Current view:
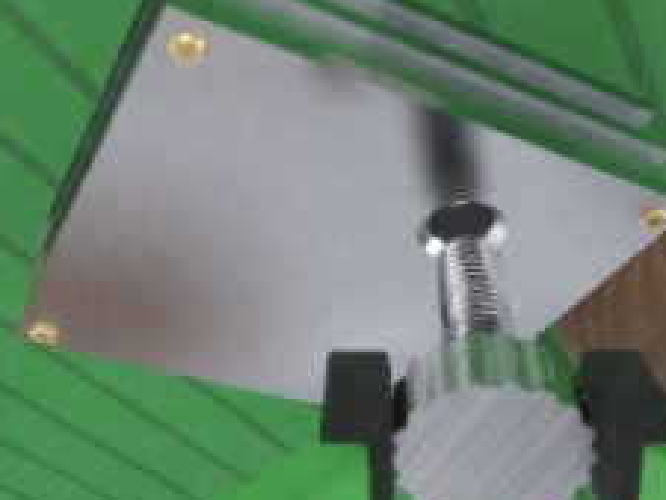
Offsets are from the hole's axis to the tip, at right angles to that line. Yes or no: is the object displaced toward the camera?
Yes

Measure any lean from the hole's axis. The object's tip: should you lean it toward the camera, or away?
toward

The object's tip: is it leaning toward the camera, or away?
away

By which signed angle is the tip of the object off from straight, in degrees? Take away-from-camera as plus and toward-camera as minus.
+17°

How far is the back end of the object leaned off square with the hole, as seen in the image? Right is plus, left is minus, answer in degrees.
-2°

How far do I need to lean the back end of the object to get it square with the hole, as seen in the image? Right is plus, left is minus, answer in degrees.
2°
